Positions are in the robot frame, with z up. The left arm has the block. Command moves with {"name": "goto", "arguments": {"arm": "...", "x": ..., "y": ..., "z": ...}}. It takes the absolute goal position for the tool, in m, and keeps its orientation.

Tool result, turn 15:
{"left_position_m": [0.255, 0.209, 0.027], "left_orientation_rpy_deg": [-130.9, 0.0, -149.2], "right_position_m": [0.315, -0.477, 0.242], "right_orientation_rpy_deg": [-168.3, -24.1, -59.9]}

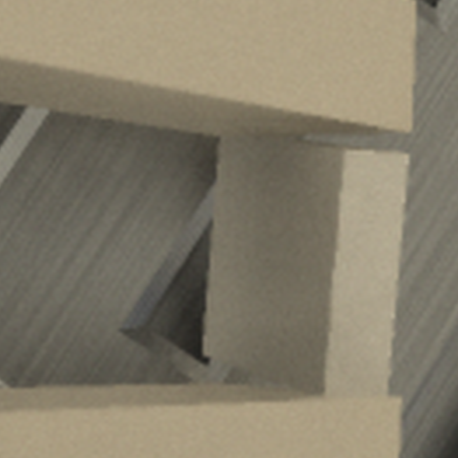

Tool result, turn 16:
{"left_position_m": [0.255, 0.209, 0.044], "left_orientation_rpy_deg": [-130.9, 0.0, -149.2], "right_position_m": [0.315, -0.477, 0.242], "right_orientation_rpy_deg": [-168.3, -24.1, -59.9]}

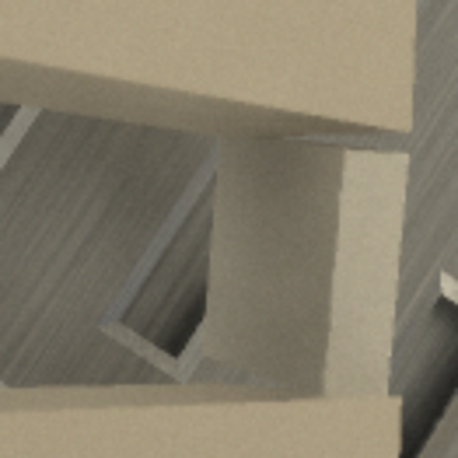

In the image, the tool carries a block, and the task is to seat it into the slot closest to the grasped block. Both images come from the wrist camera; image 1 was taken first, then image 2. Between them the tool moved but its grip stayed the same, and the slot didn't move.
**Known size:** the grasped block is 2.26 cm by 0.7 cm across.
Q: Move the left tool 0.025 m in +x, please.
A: {"name": "goto", "arguments": {"arm": "left", "x": 0.280, "y": 0.209, "z": 0.044}}

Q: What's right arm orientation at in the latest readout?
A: [-168.3, -24.1, -59.9]
